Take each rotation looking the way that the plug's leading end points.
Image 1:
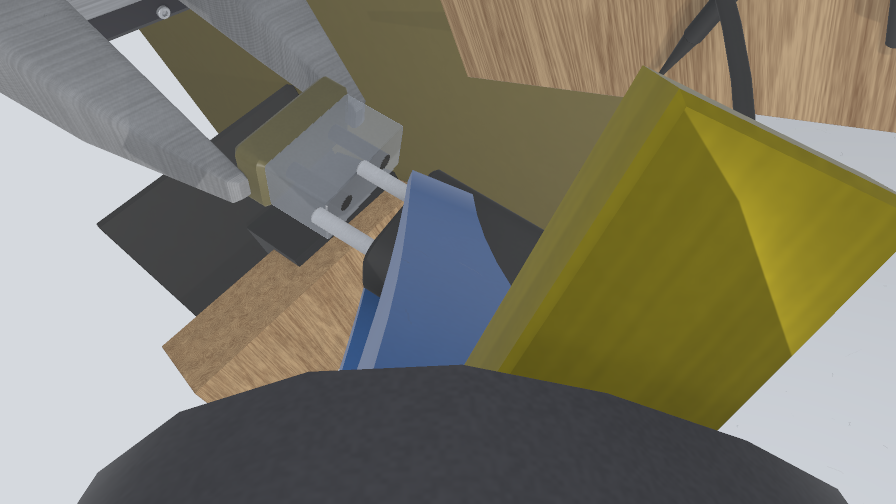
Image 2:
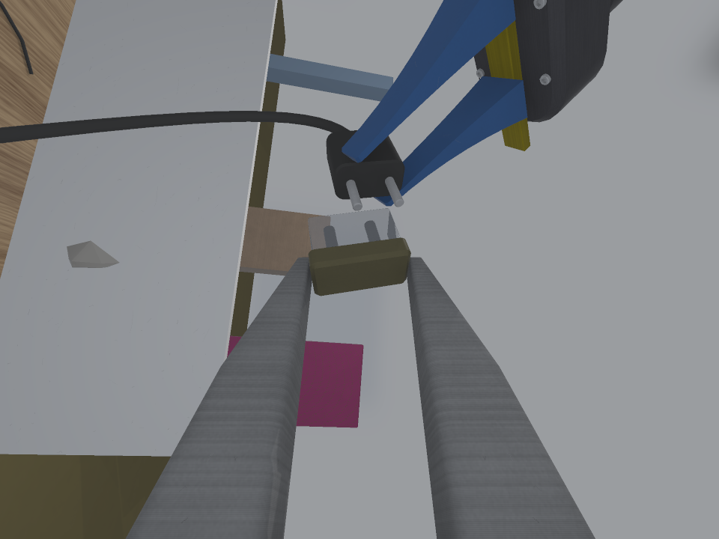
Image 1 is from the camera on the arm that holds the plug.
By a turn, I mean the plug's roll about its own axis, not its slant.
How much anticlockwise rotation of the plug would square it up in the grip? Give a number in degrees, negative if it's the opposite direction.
-31.9

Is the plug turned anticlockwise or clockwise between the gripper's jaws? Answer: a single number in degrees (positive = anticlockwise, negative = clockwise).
31.9
